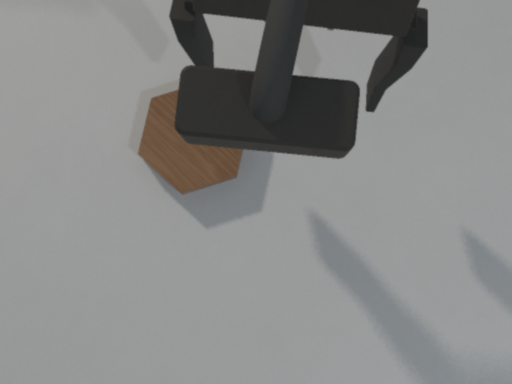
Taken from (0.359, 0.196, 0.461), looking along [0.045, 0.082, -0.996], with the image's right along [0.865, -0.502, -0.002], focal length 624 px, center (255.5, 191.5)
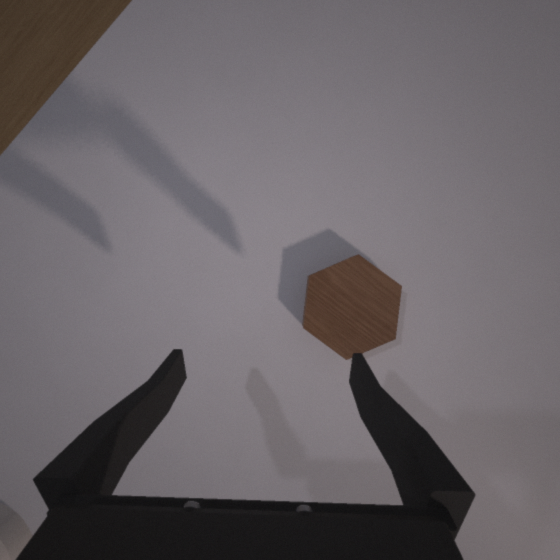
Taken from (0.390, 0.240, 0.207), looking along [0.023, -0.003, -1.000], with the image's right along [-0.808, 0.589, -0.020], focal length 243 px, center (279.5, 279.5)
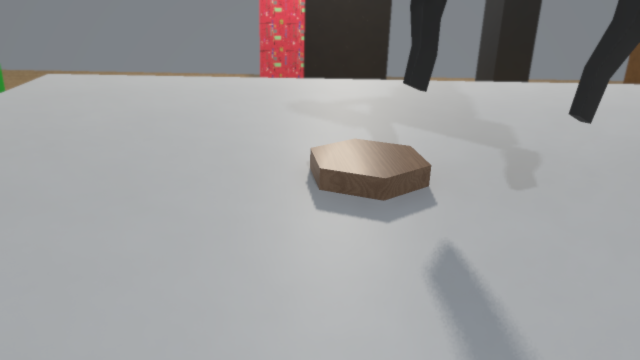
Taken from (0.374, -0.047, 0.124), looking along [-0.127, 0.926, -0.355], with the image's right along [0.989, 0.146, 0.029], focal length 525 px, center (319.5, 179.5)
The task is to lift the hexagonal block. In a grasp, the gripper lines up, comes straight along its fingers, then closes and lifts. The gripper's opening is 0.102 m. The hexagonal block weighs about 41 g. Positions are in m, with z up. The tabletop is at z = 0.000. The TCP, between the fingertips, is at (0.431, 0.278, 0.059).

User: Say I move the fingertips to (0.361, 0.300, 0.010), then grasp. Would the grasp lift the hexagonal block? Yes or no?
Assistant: Yes
